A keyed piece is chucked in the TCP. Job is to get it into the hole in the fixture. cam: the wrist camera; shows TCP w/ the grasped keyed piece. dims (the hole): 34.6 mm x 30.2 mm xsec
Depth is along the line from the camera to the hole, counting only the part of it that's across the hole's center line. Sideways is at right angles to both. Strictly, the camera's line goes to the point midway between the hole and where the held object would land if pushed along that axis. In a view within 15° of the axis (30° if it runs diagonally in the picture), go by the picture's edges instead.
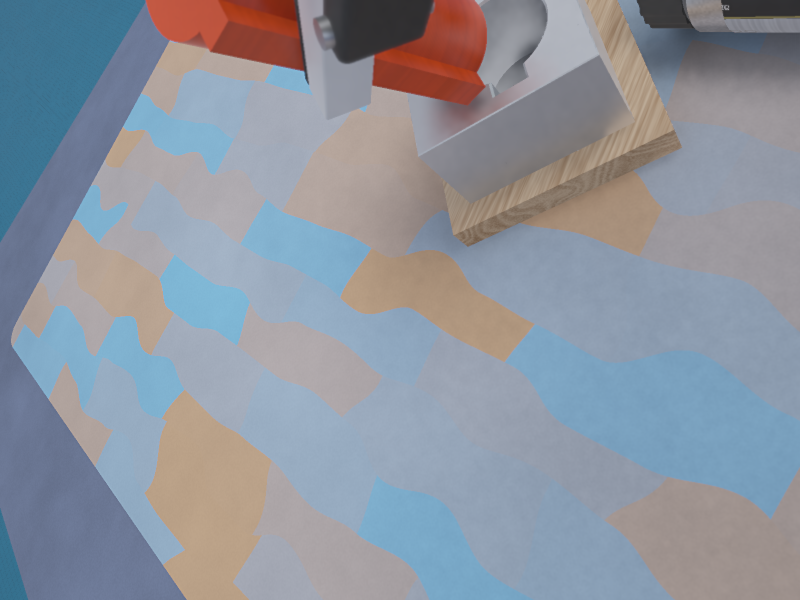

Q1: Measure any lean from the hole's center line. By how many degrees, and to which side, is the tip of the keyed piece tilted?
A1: 18.2° to the right

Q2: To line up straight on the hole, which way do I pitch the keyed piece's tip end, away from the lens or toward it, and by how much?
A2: Toward the lens, 18.1°

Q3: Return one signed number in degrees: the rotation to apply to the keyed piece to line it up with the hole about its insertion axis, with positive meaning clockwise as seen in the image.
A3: 7.8

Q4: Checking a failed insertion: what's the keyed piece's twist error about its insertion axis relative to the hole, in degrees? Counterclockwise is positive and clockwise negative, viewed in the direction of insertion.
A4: 7.8°

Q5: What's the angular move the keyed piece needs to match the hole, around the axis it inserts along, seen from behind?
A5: 7.8 degrees clockwise

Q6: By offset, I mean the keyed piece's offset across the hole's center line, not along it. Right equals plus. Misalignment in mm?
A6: -12.1 mm

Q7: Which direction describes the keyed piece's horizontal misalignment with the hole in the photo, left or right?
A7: Left
